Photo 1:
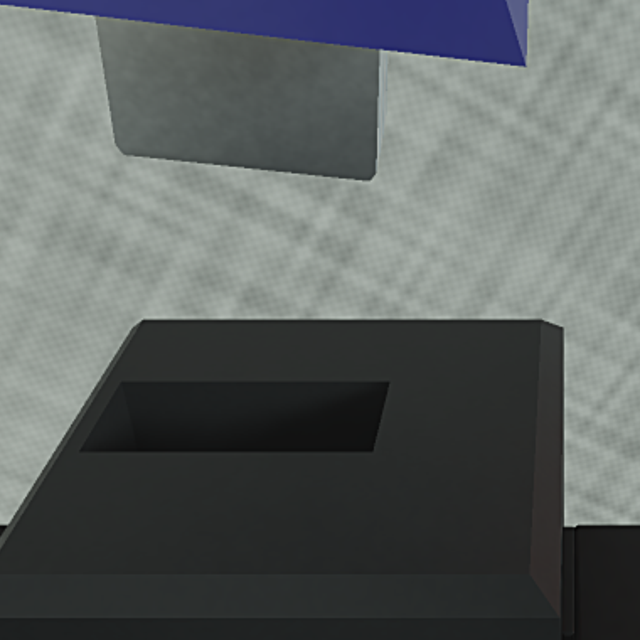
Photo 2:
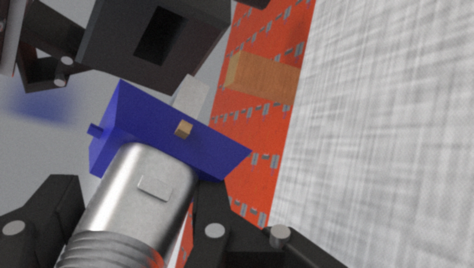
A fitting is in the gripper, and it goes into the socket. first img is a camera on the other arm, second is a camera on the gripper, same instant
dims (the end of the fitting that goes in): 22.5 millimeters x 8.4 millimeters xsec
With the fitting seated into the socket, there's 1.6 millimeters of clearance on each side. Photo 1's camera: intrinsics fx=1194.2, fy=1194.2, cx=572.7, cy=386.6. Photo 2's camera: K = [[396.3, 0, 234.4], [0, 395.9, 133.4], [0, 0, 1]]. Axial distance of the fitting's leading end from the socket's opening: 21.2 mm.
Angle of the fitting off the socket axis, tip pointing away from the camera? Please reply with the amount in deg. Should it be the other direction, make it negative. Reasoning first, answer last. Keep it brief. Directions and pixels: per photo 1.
If it were straight, the fitting would be seen about 70° from end-on
It's seen about 55° from end-on
Its tail end leans 70 - 55 = 15° towards the camera, so its tip points away from the camera
Answer: 15
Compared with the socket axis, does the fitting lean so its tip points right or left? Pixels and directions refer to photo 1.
Left
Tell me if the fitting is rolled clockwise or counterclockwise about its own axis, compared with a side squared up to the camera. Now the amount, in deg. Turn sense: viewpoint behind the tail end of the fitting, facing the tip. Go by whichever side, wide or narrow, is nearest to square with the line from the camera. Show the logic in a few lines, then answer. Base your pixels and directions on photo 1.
Across its tip, its midline runs from (135, 129) to (374, 155)
Square to the camera, that would run from (131, 143) to (374, 142)
So it's rolled about 12° clockwise
Answer: Clockwise, 12 degrees
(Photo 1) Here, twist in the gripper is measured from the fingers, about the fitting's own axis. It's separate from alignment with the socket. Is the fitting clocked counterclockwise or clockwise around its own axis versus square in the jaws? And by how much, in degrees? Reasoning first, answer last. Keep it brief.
Across its tip, its midline runs from (135, 129) to (374, 155)
Square in the fingers, that would run from (135, 161) to (368, 125)
So it's rolled about 27° clockwise
Answer: Clockwise, 27 degrees
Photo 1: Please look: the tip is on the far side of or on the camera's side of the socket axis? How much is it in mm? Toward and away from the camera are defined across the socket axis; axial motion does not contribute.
Far side, 12.0 mm
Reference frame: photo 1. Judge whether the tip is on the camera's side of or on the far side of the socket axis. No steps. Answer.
Far side
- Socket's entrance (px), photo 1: (241, 415)
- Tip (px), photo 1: (256, 142)
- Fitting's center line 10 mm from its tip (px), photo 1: (250, 44)
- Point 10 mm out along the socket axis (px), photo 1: (224, 319)
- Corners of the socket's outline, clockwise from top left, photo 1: (121, 381), (390, 381), (373, 452), (78, 452)
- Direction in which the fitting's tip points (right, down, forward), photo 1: [-0.14, 0.70, 0.70]
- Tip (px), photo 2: (186, 96)
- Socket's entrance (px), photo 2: (159, 38)
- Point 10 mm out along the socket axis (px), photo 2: (156, 57)
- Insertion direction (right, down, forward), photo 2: [0.00, -0.80, 0.60]
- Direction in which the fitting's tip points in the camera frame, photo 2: [0.26, -0.78, 0.57]
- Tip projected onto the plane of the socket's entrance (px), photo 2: (190, 54)
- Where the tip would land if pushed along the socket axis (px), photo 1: (286, 343)
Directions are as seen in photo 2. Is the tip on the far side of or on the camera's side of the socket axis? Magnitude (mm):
Far side, 5.4 mm
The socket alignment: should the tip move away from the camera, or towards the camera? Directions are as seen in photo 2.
Towards
